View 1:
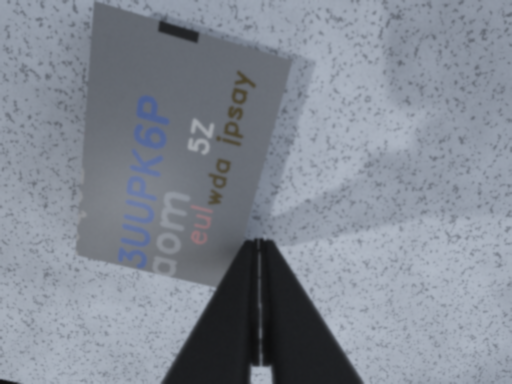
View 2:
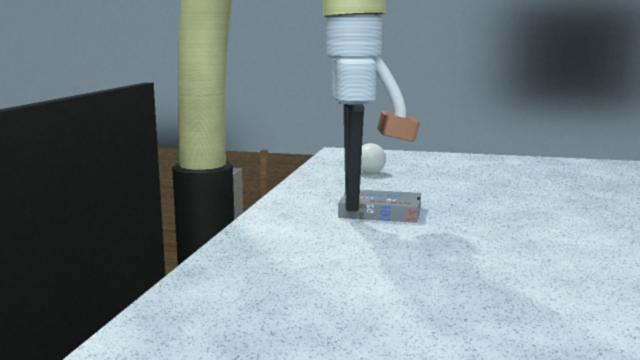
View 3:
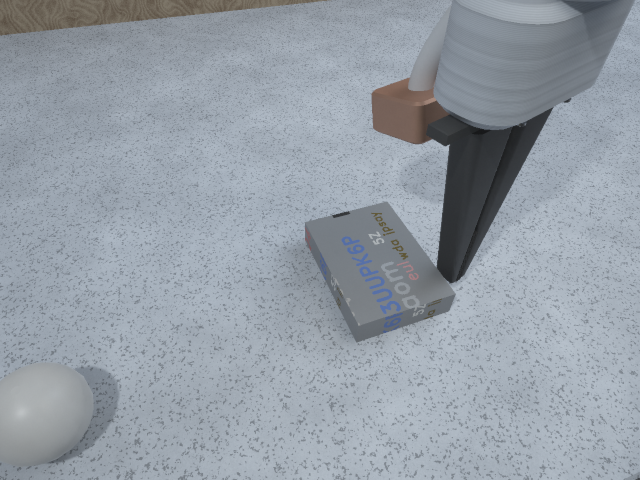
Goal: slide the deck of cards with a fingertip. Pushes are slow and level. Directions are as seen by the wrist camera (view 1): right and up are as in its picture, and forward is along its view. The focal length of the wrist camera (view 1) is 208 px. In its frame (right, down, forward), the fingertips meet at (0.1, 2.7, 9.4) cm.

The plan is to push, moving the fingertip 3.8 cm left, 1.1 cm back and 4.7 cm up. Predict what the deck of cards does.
It slides along with almost no turn.

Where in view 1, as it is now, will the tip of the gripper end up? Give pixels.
(163, 141)

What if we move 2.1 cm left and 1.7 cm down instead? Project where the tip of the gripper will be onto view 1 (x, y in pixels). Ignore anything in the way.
(212, 290)

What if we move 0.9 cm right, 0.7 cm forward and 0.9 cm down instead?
(276, 267)

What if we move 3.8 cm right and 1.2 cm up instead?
(344, 226)
